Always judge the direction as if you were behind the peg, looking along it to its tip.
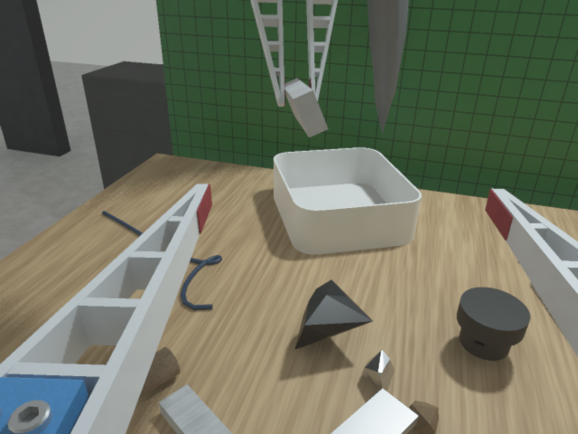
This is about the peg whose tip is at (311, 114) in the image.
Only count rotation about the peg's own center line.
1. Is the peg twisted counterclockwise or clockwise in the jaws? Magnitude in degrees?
Clockwise, 24°
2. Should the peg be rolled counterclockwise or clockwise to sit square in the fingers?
Counterclockwise
